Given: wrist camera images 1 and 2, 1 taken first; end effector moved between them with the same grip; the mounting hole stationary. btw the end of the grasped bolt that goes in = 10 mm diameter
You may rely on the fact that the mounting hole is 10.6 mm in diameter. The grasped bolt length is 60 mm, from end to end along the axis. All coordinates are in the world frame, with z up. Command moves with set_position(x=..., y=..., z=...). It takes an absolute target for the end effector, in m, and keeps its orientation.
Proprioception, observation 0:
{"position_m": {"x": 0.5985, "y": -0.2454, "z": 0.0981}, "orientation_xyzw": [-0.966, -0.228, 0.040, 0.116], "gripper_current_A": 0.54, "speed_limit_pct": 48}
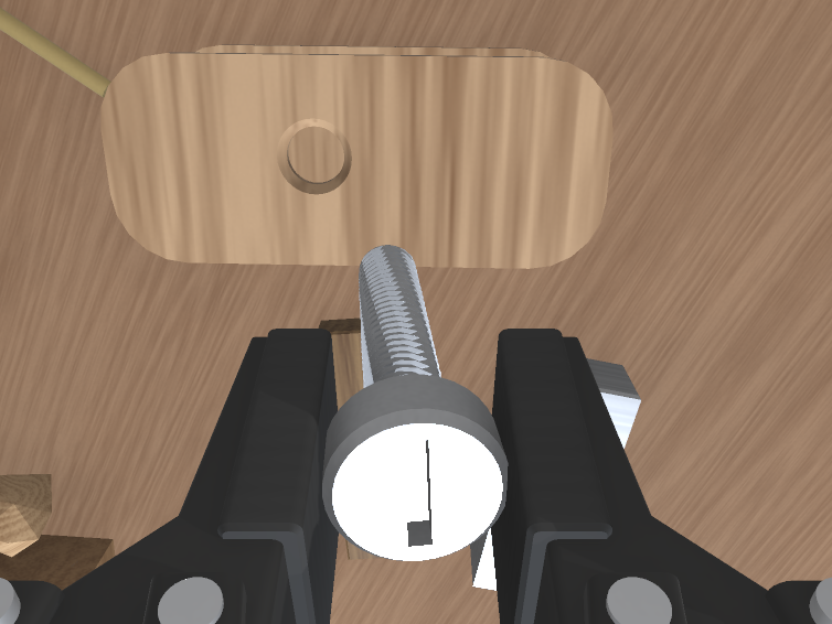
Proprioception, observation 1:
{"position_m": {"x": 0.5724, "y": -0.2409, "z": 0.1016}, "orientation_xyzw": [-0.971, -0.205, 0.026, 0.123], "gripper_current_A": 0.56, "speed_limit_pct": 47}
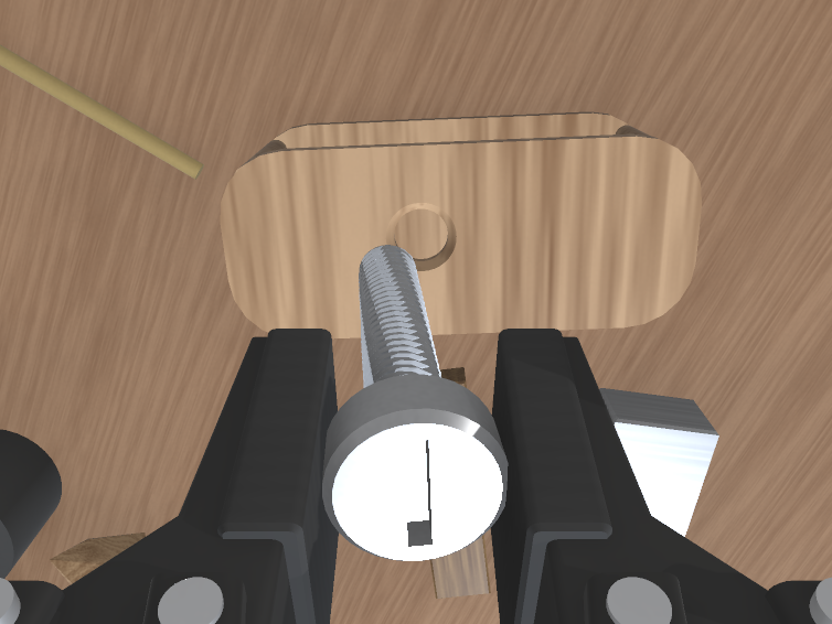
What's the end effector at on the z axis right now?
0.1016 m
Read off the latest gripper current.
0.56 A
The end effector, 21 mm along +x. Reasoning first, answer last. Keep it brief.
Now at {"x": 0.5724, "y": -0.2409, "z": 0.1016}
Move by {"x": 0.0210, "y": 0.0000, "z": 0.0000}
x: 0.5724 + 0.0210 = 0.5934
y: -0.2409 + 0.0000 = -0.2409
z: 0.1016 + 0.0000 = 0.1016
=> set_position(x=0.5934, y=-0.2409, z=0.1016)
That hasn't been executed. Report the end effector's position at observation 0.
{"x": 0.5985, "y": -0.2454, "z": 0.0981}
